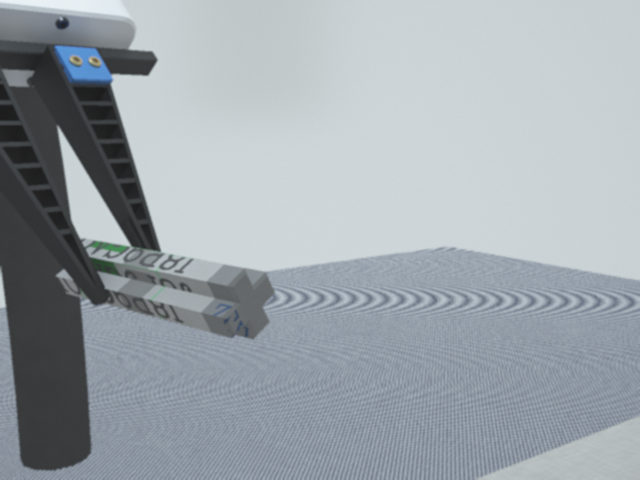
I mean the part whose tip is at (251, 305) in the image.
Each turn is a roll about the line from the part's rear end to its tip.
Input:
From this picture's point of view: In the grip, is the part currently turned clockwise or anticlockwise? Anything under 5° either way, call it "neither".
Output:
anticlockwise
